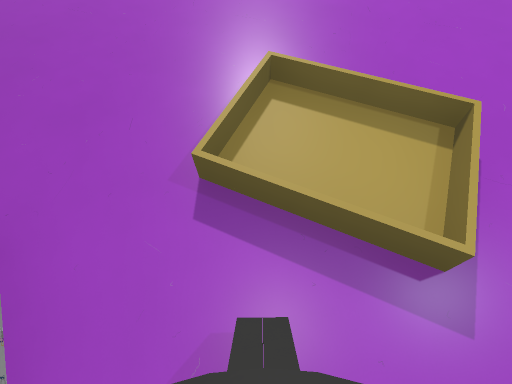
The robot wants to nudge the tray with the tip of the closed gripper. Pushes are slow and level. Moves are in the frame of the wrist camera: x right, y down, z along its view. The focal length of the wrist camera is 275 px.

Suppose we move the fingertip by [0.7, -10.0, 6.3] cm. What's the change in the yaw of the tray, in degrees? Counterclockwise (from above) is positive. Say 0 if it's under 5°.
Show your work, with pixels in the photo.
The push goes from [262, 332] to [270, 129].
In the photo, it goes mostly up.
The center of mass is at [337, 145]. Projected to the push's height, it's at [339, 138].
The push's line passes left of the center of mass.
Pushing up, left of the center of mass, turns it clockwise.
Answer: -30

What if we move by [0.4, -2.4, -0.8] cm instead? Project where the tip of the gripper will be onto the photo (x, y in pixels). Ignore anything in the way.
[272, 282]

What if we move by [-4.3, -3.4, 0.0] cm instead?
[160, 250]
